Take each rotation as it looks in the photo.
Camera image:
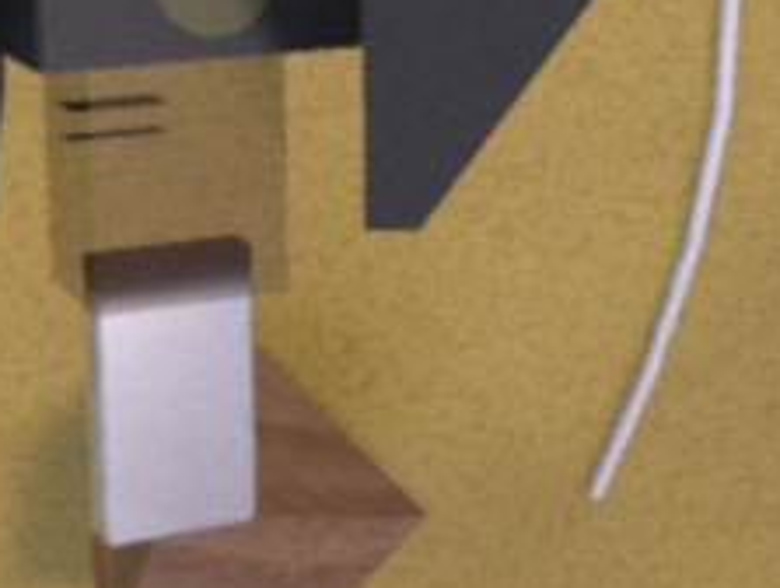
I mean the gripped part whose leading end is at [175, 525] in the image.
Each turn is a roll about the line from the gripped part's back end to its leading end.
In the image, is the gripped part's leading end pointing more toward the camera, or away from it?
away
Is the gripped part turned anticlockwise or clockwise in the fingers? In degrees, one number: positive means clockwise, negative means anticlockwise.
-26
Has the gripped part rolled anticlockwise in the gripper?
yes
